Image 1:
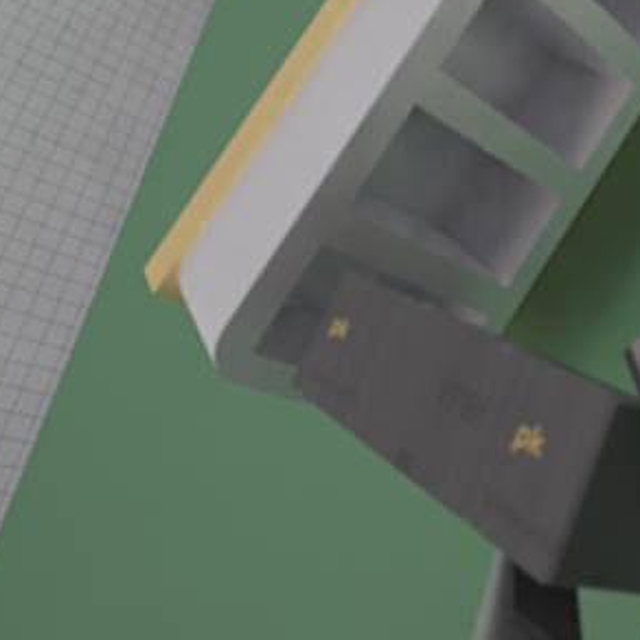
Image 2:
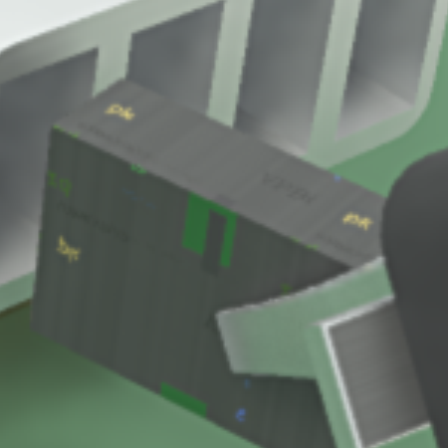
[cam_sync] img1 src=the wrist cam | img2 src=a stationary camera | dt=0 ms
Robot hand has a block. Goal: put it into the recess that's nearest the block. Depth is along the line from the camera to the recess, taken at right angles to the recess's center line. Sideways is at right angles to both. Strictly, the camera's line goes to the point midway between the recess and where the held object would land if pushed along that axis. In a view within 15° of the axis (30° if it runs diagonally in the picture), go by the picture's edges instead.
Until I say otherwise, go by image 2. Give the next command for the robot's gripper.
Tilt the block's tail end 10 deg toward the bottom of the picture and 10 deg nearer to the camera, pivoting on its leading end. Move the block 0.8 mm toward the top of the picture and 1.6 mm nearer to the camera. Then slide it straight in.
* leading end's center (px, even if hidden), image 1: (408, 357)
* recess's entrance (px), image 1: (381, 333)
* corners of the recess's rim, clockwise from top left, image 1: (322, 243), (488, 316), (430, 407), (250, 353)
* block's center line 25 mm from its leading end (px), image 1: (480, 398)
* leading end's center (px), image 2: (72, 203)
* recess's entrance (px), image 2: (37, 172)
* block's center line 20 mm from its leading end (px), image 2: (154, 243)
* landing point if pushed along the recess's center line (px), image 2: (38, 178)
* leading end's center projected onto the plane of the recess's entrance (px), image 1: (388, 333)
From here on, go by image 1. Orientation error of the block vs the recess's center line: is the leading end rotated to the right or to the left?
left
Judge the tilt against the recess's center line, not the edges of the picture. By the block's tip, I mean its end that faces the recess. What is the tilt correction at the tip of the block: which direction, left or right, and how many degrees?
Right, 12°
